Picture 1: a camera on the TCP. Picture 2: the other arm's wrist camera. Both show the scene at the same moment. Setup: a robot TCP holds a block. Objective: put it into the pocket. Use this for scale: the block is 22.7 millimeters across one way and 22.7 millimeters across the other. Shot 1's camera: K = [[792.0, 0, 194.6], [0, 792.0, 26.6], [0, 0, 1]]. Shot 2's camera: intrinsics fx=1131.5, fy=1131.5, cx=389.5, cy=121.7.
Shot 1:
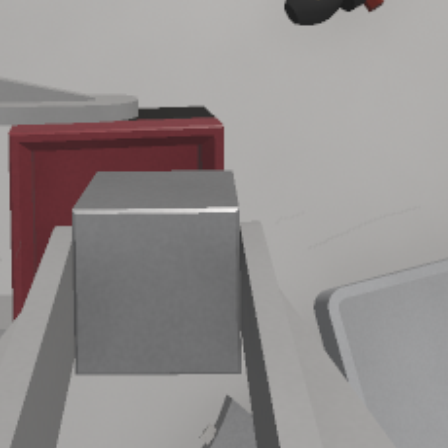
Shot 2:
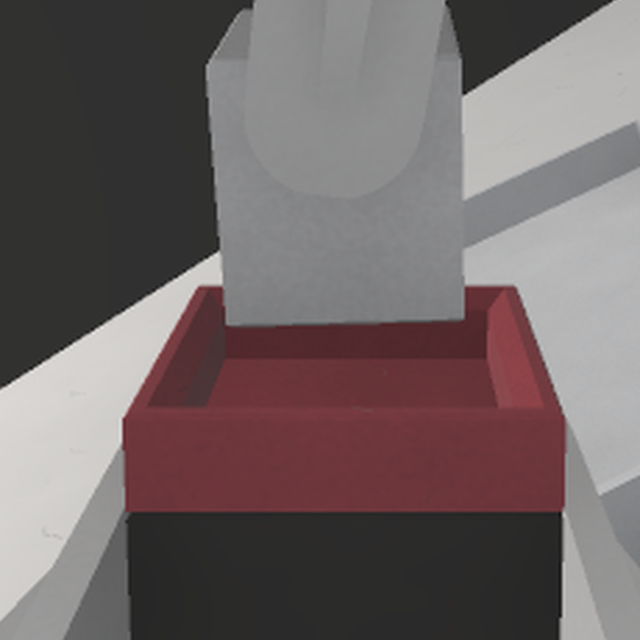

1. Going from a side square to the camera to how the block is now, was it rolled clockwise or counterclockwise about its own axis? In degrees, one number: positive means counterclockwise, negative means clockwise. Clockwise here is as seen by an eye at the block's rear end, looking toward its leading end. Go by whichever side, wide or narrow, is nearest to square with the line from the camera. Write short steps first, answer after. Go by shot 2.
Across its leading end, its midline runs from (246, 278) to (452, 273)
Square to the camera, that would run from (245, 280) to (452, 270)
So it's rolled about 3° clockwise
So: -3

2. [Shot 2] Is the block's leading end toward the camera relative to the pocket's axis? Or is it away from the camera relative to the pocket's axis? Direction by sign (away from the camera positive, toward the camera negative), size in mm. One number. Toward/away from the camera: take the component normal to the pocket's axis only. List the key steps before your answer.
Shot 2: leading end at (349, 275), pocket at (351, 339)
Shot 1: leading end at (166, 237), pocket at (119, 235)
Let g be the gap along the axis, d the offset away from shot 2's camera, and s the offset to the right in shot 2
s ≈ -0.2 mm
In shot 2 it looks 6.5 mm out along the axis: 0.94 g + 0.34 d = 6.5
In shot 1 it looks 7.6 mm across the axis (right is positive): 1.0 d - 0.08 s = 7.6
Solving: g = 4.2 mm, d = 7.6 mm
So: 7.6

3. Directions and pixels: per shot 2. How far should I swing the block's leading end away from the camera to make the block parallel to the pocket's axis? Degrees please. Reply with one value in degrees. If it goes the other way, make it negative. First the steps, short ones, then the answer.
Leading end at (349, 275)
10 mm back along its center line: (345, 186)
If it were straight, that would be at (348, 182)
The difference has a component of 3.0 px toward the camera
At about 2.02 px/mm, that's 3.0 / 2.02 = 1.5 mm
Its rear end leans asin(1.5 / 10) = 9° that way, so its leading end points away from the camera
So: -9
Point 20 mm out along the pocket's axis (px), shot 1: (125, 276)
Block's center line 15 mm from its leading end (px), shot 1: (161, 266)
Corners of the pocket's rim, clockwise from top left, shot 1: (30, 153), (203, 146), (205, 313), (34, 325)
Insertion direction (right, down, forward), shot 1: [-0.14, -0.05, 0.99]
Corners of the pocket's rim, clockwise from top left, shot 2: (223, 293), (488, 293), (517, 398), (174, 398)
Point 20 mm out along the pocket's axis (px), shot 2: (350, 140)
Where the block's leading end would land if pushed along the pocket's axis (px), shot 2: (349, 314)
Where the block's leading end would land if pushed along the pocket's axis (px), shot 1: (163, 230)

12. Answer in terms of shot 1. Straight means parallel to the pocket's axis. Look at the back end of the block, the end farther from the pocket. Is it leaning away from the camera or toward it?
Toward it

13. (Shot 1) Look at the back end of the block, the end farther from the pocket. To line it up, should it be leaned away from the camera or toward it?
Away
